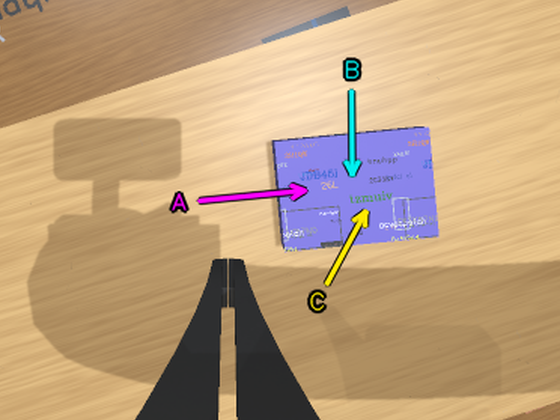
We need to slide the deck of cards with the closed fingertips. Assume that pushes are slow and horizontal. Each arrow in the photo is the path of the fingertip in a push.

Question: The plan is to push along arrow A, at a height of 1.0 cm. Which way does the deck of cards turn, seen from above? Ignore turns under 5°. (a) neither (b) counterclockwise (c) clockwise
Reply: a
